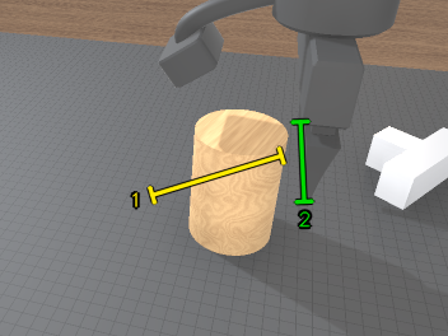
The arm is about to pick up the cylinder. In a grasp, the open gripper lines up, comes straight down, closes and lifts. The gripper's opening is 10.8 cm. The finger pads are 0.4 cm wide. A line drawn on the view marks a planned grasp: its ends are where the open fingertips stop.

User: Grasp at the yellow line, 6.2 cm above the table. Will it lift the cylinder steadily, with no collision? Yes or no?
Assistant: Yes
